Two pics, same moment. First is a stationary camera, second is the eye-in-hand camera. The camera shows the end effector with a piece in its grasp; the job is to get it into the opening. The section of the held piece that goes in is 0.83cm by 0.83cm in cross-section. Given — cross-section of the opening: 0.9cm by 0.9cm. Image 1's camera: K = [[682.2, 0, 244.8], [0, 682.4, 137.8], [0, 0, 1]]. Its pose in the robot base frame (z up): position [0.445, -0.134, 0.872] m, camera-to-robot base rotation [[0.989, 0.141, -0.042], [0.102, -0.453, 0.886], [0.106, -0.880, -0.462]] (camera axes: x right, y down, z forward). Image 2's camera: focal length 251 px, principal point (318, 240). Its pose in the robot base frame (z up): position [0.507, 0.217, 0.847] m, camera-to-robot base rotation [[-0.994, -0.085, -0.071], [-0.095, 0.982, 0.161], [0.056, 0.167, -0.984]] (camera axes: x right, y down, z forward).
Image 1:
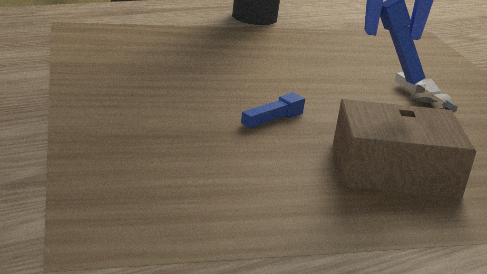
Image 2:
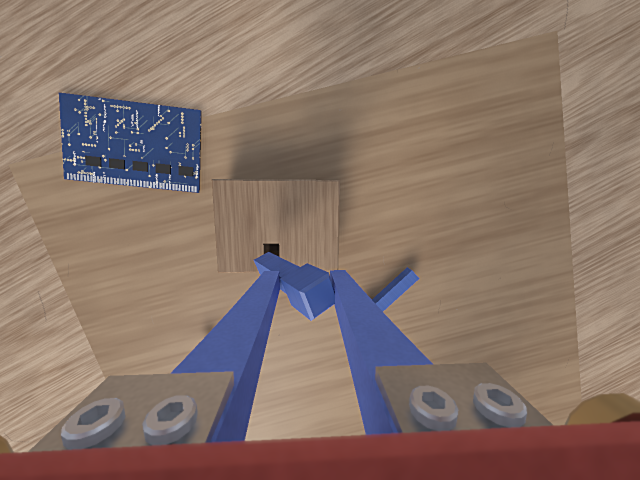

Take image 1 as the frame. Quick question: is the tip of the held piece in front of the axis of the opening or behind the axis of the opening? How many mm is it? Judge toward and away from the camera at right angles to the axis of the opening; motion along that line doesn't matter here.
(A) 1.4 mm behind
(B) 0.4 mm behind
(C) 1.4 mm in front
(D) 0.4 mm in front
A

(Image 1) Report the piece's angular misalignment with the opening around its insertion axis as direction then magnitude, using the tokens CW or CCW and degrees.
CCW 21

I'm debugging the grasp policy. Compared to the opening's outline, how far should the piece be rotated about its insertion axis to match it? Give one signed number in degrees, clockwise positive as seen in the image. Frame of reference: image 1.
21°

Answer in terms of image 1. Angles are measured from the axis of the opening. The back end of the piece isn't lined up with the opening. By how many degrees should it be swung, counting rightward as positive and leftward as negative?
+28°

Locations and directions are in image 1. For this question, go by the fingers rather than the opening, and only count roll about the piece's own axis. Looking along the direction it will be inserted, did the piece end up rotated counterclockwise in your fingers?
Yes
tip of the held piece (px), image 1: (415, 79)
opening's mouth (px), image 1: (407, 113)
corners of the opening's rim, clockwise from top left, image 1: (398, 109), (413, 111), (416, 117), (401, 115)
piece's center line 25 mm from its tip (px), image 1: (403, 42)
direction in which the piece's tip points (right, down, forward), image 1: [0.39, 0.81, 0.43]
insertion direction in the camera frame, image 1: [-0.11, 0.88, 0.46]
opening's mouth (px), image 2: (271, 251)
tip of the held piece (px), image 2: (264, 263)
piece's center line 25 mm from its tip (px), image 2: (286, 276)
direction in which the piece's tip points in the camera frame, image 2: [-0.54, -0.14, 0.83]
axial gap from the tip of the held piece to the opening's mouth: 21.7 mm
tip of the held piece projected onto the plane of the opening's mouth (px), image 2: (270, 253)
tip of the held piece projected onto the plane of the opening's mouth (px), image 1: (407, 112)

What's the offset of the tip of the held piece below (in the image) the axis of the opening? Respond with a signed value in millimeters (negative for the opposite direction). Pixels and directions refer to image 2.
+1.3
